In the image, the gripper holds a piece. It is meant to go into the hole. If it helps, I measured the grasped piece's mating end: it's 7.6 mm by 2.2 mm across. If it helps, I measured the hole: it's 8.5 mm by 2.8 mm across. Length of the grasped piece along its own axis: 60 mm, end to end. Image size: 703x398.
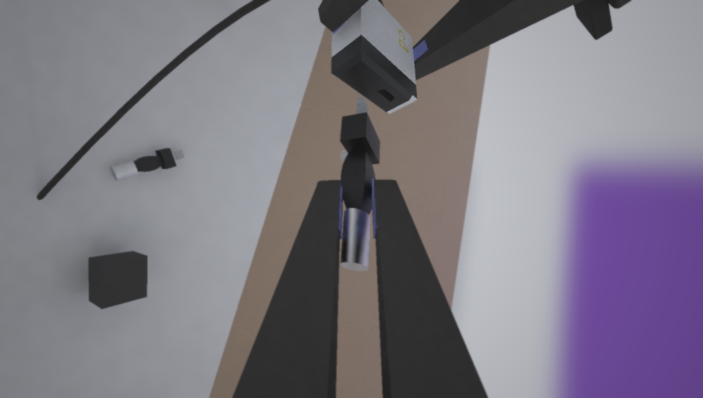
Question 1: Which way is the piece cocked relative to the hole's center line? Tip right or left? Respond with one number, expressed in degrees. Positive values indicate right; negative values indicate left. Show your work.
Tip at [363, 103]
50 mm back along its center line: [356, 234]
If it were straight, that would be at [366, 237]
The difference has a component of 8.9 px left
At about 3.22 px/mm, that's 8.9 / 3.22 = 2.8 mm
Its back end leans asin(2.8 / 50) = 3° that way, so its tip points right
Answer: +3

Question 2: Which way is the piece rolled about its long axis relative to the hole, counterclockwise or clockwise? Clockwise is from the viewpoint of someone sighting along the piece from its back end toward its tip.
Clockwise

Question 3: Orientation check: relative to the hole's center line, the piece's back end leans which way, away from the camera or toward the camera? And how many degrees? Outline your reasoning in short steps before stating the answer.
Tip at [363, 103]
50 mm back along its center line: [356, 234]
If it were straight, that would be at [366, 237]
The difference has a component of 2.5 px toward the camera
At about 0.72 px/mm, that's 2.5 / 0.72 = 3.5 mm
Its back end leans asin(3.5 / 50) = 4° that way, so its tip points away from the camera
Answer: Toward, 4 degrees

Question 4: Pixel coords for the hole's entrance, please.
[386, 95]

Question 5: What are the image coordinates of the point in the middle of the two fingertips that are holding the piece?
[357, 184]

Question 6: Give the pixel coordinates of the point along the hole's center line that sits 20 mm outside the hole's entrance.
[389, 143]

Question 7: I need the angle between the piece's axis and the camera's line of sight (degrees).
50 degrees

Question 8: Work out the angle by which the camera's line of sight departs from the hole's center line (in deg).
52 degrees

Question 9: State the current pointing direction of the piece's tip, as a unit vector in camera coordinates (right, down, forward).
[0.06, -0.92, 0.39]

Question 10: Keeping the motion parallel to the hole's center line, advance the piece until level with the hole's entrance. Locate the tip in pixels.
[363, 97]
